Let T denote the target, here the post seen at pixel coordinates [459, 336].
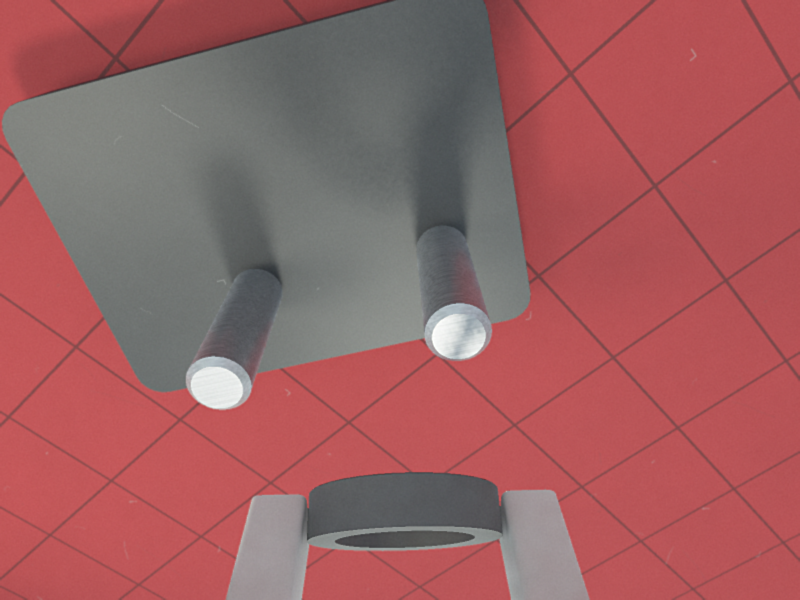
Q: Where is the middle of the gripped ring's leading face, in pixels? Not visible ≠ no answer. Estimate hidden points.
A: (403, 492)
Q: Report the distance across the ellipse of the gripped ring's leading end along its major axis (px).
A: 189
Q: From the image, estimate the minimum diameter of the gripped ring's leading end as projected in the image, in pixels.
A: 36
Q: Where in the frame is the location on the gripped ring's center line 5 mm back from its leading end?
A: (404, 520)
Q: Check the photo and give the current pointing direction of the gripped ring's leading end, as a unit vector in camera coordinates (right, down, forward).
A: [-0.03, -0.88, 0.47]
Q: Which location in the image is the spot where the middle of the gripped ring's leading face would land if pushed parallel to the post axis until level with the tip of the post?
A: (400, 398)
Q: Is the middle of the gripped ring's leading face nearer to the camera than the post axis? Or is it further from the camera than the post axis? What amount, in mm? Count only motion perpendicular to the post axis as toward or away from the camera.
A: 15 mm further
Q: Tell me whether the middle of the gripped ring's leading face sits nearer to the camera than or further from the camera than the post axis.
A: further
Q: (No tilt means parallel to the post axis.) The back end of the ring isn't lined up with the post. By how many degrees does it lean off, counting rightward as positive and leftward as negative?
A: -2°
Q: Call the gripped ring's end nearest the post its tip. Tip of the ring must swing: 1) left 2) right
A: 1
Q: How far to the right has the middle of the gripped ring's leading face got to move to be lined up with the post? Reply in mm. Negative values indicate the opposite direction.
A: +14
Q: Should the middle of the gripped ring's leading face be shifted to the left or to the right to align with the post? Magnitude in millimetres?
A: 14 mm right
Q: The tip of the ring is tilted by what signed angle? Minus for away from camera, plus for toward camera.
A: +34°
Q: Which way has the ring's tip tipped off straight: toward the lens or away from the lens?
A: Toward the lens, by 34°.
